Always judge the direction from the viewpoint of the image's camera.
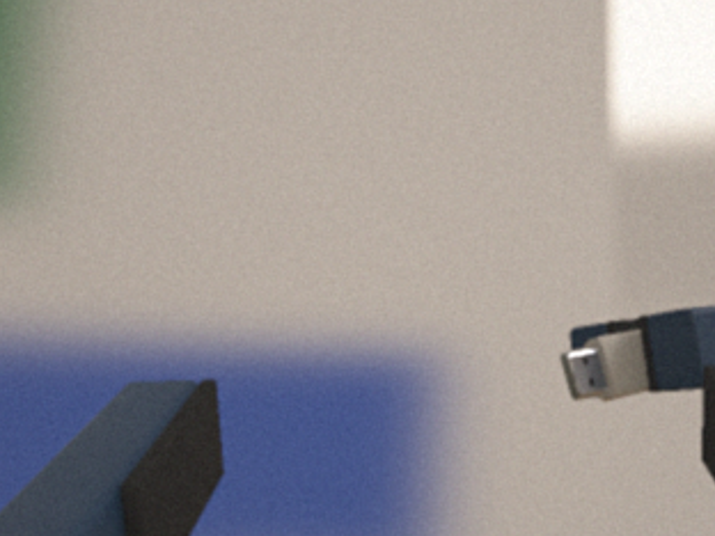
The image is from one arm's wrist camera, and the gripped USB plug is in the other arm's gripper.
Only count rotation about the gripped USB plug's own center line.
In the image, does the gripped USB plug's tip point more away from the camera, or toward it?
toward

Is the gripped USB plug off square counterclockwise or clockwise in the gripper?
counterclockwise
